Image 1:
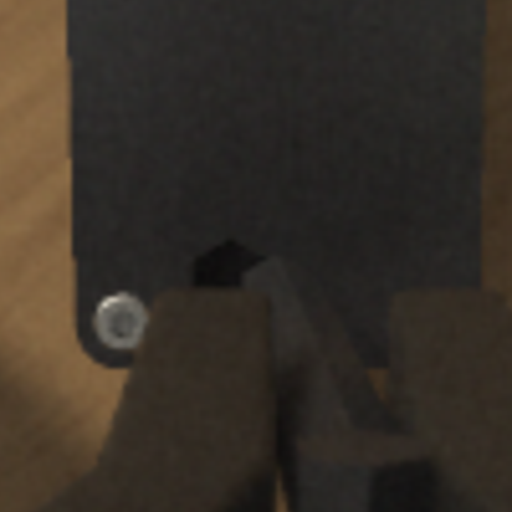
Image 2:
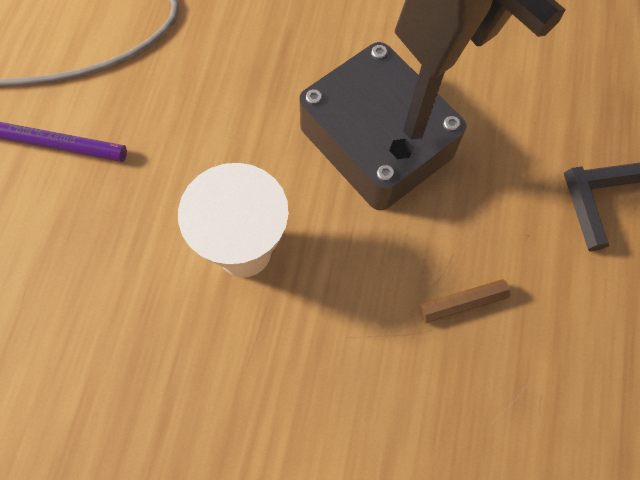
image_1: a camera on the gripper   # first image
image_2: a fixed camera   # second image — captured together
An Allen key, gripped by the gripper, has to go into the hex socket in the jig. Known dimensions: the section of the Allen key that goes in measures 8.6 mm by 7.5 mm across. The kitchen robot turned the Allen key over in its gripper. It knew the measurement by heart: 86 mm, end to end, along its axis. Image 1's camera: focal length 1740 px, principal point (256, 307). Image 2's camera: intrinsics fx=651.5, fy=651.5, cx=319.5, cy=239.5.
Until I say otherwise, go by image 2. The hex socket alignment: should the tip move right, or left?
left
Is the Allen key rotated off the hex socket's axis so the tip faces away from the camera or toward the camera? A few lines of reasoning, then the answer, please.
If it were straight, the Allen key would be seen about 32° from end-on
It's seen about 35° from end-on
Its rear end leans 35 - 32 = 3° away from the camera, so its tip points toward the camera
Final answer: toward
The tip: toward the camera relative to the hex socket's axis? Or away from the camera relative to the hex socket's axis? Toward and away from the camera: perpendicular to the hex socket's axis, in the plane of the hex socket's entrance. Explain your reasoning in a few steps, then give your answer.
Tip at (414, 131), hex socket at (401, 148)
Gap along the axis ≈ 7.5 mm
Pushed straight in, it lands at (411, 141)
Its miss has a component of 9.8 px away from the camera
Scale that way ≈ 2.33 px/mm
Offset = 9.8 / 2.33 = 4.2 mm
Final answer: away
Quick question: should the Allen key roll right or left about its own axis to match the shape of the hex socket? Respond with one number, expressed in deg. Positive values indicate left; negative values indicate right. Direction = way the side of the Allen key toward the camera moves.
0
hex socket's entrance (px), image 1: (230, 281)
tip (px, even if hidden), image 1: (277, 292)
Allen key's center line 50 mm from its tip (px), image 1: (317, 399)
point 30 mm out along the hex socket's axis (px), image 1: (225, 337)
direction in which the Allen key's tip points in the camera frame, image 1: [-0.05, -0.17, 0.98]
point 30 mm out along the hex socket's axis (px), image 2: (412, 104)
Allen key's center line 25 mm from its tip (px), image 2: (426, 89)
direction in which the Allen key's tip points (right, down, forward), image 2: [-0.04, 0.40, 0.92]
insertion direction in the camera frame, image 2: [-0.01, 0.36, 0.93]
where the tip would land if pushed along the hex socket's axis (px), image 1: (276, 280)
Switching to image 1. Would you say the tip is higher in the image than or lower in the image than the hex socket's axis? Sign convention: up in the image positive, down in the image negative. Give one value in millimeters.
+0.1
